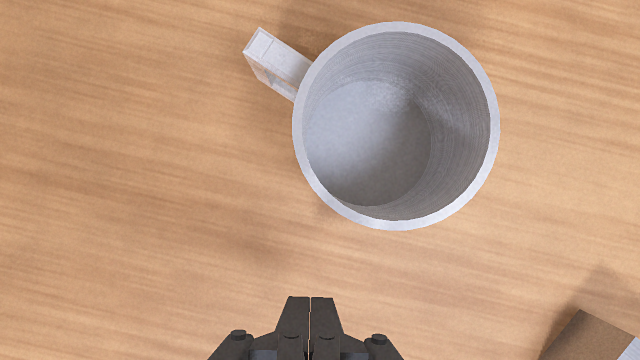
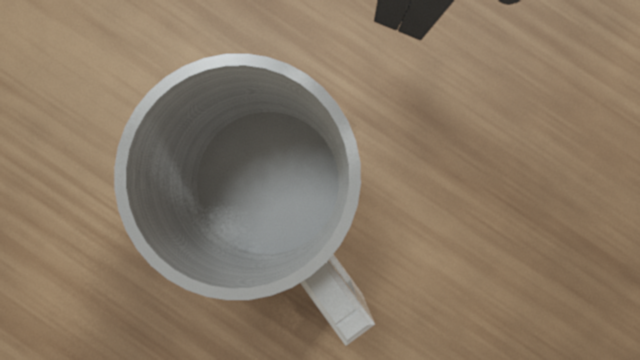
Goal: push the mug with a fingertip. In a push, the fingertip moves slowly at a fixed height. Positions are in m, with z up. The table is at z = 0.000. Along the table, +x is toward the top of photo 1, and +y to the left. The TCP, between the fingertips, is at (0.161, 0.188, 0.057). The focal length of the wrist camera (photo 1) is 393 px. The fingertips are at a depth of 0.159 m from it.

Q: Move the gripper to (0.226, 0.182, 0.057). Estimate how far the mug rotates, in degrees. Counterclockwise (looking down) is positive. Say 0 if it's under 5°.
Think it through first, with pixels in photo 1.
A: The push goes from (309, 316) to (324, 156).
In photo 1, it goes mostly up.
The center of mass is at (366, 131). Projected to the push's height, it's at (374, 124).
The push's line passes left of the center of mass.
Pushing up, left of the center of mass, turns it clockwise.
Answer: -10

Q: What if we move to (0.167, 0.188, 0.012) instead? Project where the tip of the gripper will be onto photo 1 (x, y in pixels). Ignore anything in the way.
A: (310, 275)

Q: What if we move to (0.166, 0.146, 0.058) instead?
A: (413, 304)

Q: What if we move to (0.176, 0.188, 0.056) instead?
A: (309, 279)

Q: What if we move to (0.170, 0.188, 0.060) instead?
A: (309, 296)

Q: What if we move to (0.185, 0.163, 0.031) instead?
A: (363, 245)

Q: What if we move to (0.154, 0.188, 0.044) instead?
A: (310, 321)

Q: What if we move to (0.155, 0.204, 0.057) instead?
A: (271, 330)
